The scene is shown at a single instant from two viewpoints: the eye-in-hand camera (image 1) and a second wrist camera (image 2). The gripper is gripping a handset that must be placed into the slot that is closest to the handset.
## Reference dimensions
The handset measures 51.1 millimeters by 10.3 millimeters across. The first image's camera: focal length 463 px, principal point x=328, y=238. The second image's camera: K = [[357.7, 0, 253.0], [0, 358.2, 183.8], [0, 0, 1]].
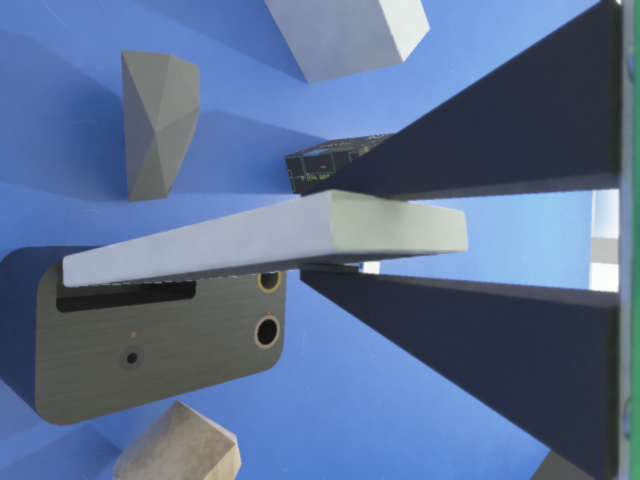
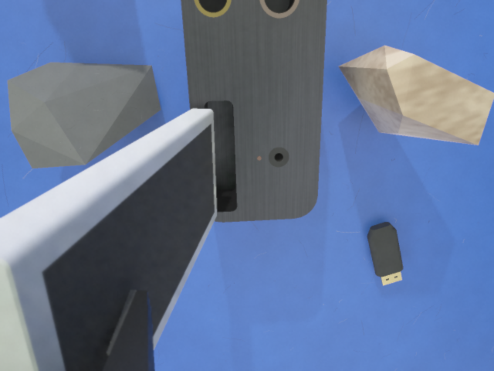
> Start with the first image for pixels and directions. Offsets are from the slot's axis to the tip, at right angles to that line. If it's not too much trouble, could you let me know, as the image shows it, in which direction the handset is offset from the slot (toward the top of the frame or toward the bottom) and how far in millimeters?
Toward the top of the frame, 7 mm
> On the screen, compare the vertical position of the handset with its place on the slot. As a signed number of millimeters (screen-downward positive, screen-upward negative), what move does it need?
+7 mm
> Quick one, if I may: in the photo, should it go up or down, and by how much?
Down, 7 mm
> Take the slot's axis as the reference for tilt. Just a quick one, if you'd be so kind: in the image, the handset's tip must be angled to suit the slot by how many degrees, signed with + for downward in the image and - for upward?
-10°
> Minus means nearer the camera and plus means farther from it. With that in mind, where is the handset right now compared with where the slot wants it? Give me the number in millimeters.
-3 mm
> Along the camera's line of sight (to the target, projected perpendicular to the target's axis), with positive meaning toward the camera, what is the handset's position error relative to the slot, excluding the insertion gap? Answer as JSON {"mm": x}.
{"mm": 3}
